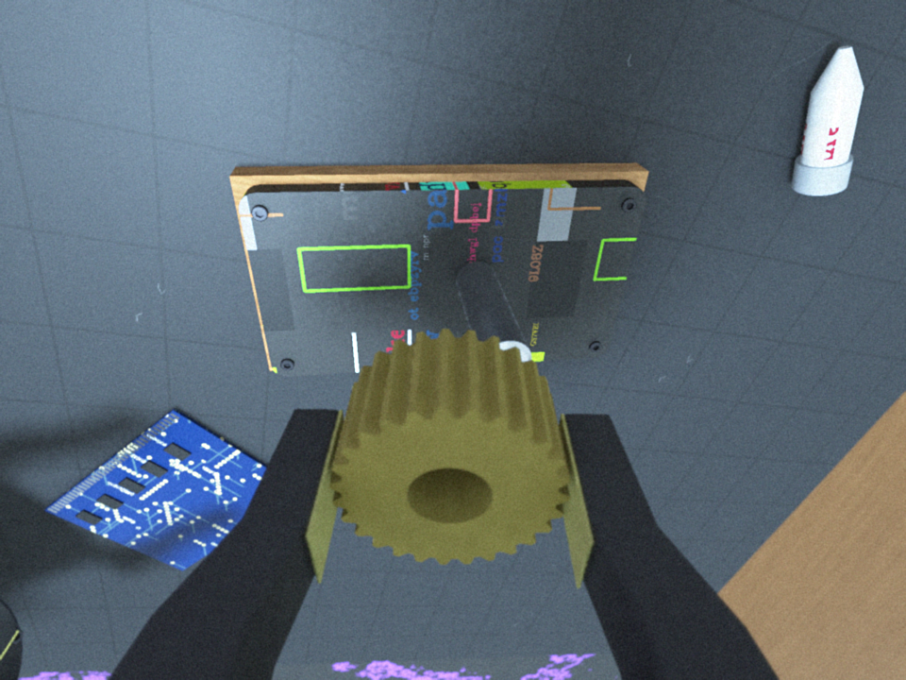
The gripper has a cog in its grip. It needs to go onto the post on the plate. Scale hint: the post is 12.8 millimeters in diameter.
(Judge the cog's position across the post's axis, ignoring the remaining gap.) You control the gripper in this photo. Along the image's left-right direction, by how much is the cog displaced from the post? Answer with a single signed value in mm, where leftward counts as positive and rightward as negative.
+15.8 mm

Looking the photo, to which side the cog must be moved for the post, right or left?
Right

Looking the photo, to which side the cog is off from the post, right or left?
Left

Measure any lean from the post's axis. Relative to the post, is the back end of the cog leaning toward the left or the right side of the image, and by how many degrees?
Toward the left side, 8.7 degrees

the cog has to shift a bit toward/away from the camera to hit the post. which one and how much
away, 4.2 mm

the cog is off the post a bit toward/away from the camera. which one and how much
toward, 4.2 mm
